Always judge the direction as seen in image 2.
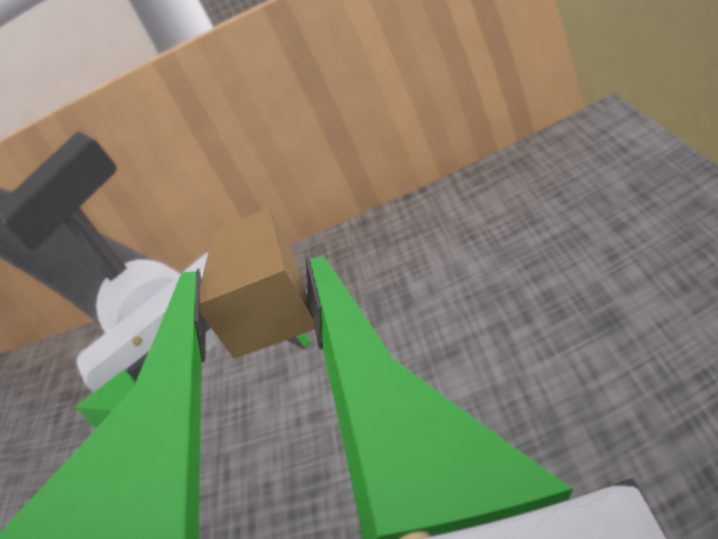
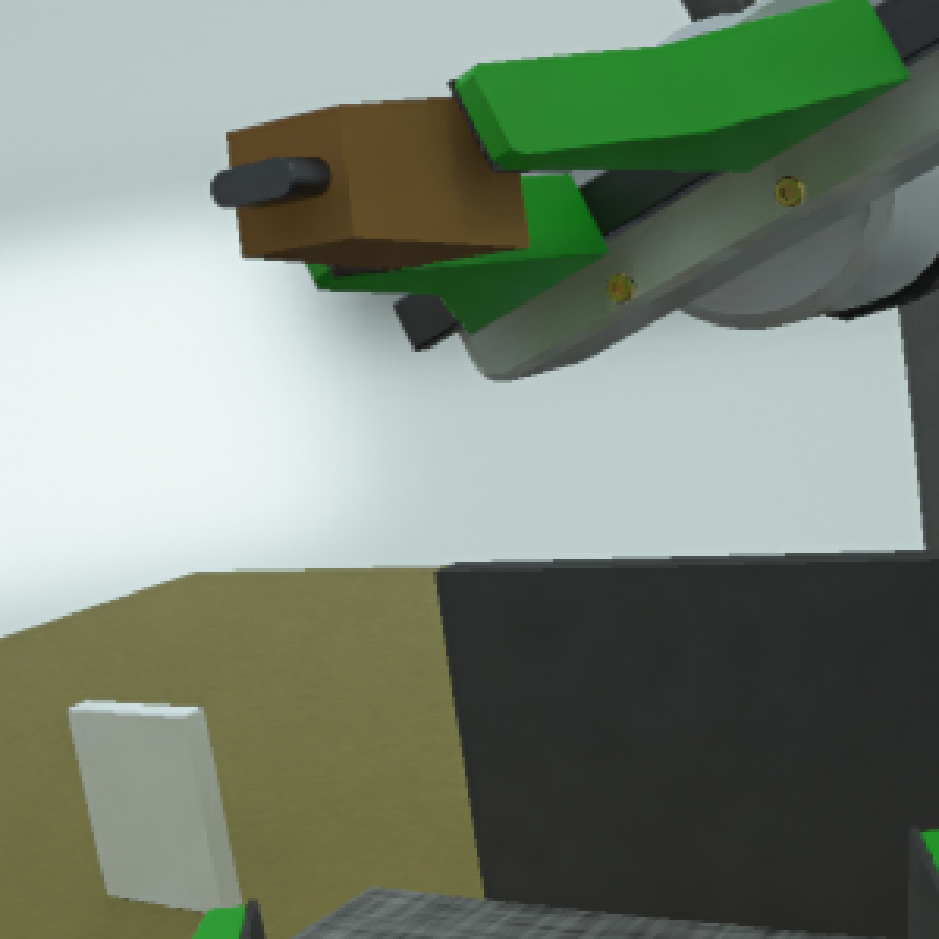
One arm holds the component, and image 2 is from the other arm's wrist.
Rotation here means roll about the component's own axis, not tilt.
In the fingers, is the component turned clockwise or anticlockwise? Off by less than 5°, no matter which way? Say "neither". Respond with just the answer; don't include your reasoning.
clockwise
